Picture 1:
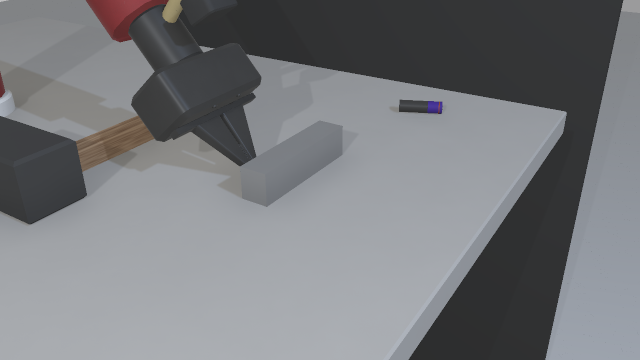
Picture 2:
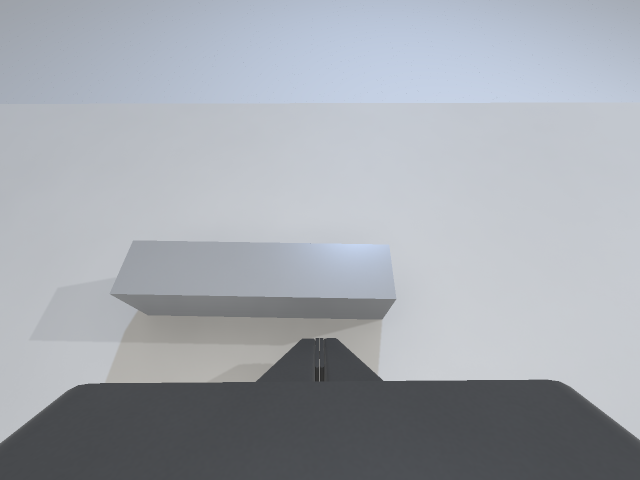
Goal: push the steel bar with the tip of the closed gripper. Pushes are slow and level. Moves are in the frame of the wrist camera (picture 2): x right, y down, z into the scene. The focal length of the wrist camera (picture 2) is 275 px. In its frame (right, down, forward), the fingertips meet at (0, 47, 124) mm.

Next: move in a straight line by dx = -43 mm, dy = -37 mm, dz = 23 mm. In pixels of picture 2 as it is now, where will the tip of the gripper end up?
(237, 259)

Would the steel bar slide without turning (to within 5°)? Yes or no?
Yes

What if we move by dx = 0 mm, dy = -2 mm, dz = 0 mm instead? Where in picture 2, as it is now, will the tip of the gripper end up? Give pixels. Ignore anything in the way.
(319, 340)

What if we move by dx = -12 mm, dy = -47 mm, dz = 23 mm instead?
(296, 240)

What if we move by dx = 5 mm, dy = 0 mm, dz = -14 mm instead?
(333, 359)

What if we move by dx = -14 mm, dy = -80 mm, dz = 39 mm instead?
(295, 184)

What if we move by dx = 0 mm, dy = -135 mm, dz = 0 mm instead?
(319, 45)
